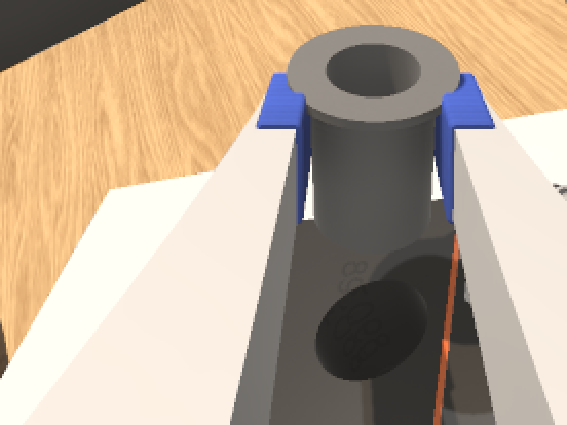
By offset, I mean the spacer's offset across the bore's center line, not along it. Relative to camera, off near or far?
Far
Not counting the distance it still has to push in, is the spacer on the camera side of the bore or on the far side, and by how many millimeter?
On the far side, 7.7 mm.
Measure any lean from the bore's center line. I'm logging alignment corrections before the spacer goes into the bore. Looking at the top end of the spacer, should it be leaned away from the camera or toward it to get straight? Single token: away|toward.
away
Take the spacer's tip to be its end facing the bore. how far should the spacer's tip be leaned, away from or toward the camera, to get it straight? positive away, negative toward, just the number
-8°
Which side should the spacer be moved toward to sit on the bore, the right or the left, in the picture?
left
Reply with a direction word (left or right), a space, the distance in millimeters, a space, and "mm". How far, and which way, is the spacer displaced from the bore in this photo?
right 10.5 mm
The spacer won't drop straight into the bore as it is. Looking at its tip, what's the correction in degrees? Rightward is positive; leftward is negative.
+19°
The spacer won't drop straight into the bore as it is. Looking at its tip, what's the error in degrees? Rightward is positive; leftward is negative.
-19°
